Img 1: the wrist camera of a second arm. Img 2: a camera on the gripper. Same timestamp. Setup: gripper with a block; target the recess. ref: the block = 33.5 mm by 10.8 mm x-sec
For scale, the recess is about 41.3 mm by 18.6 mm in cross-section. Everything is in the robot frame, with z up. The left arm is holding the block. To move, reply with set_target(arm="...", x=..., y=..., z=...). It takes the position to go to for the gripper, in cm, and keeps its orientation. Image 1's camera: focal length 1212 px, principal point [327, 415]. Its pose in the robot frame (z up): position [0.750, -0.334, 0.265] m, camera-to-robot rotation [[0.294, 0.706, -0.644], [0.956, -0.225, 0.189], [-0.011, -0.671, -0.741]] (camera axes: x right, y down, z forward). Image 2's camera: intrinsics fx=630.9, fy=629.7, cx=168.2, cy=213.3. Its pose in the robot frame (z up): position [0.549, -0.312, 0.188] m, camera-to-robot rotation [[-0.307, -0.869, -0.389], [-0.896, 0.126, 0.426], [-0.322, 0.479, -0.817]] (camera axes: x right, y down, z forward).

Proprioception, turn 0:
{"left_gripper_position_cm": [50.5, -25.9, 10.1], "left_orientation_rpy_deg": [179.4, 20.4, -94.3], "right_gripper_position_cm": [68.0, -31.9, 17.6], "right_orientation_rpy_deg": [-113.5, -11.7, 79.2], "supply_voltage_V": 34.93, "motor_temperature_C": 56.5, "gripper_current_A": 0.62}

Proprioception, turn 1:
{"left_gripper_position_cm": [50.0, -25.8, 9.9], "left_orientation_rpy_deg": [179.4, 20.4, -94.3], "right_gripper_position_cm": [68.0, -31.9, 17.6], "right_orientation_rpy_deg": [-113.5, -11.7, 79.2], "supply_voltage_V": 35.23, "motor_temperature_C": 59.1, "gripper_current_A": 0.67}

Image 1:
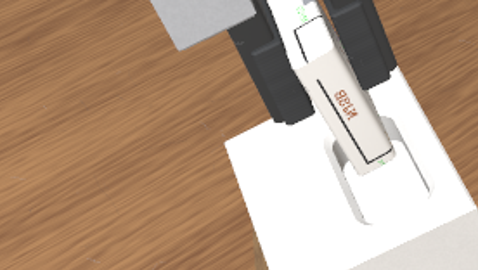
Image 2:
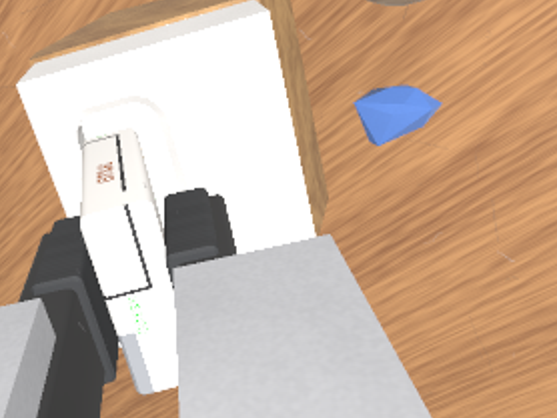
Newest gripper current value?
0.67 A
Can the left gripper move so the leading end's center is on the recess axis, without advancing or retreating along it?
set_target(arm="left", x=49.6, y=-25.8, z=9.9)
